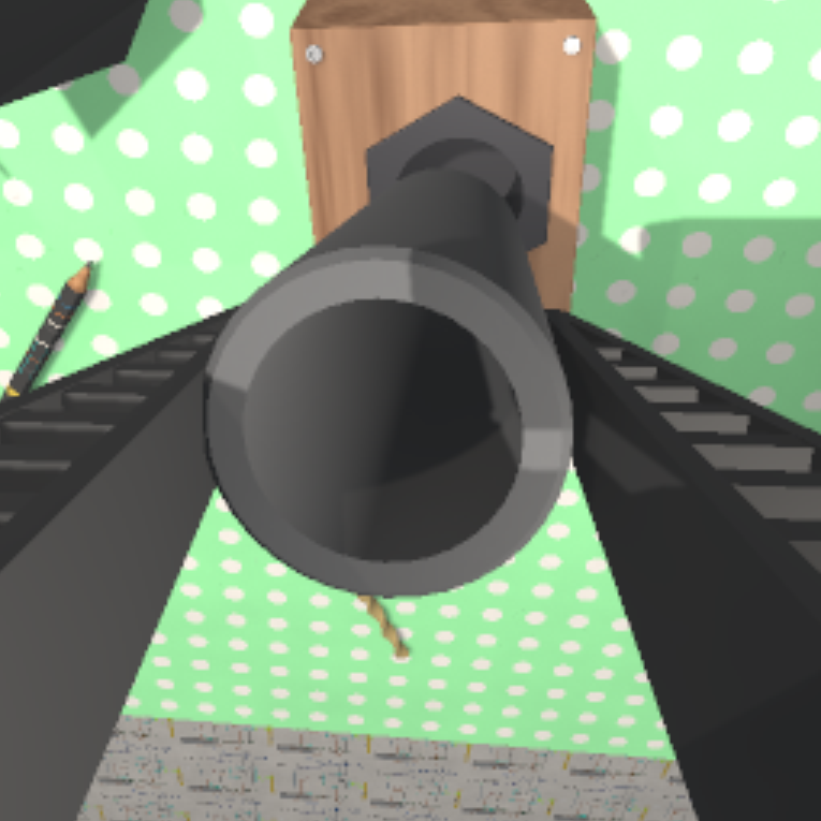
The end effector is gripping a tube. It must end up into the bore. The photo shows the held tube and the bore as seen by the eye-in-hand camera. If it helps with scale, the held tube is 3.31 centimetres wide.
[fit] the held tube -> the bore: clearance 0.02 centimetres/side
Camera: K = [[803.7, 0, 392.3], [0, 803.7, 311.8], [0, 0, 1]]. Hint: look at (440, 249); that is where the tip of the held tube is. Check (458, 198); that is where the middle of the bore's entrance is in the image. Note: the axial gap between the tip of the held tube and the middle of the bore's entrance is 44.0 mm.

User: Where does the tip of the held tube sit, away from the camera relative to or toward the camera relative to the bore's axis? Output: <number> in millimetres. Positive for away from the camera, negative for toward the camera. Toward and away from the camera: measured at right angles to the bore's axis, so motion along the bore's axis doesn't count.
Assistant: -10
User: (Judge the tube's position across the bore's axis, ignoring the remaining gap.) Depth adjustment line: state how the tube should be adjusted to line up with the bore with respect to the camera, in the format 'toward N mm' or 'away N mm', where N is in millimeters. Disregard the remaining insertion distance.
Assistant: away 10 mm
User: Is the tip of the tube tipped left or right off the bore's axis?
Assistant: right
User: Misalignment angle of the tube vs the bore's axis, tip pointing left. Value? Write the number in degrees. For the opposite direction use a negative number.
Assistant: -2
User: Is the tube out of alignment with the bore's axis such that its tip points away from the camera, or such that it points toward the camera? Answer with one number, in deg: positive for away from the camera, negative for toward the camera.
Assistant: 21
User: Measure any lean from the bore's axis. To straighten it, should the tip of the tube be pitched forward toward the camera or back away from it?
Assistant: The tip should be pitched forward toward the camera.
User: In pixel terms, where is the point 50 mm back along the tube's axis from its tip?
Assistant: (422, 304)
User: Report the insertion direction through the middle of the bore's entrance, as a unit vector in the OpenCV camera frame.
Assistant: [0.05, -0.56, 0.83]
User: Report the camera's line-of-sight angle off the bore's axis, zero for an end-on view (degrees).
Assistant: 26°
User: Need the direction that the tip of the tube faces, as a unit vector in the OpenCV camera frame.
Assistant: [0.11, -0.24, 0.97]
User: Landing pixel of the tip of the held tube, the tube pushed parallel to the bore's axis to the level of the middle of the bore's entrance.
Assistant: (440, 162)
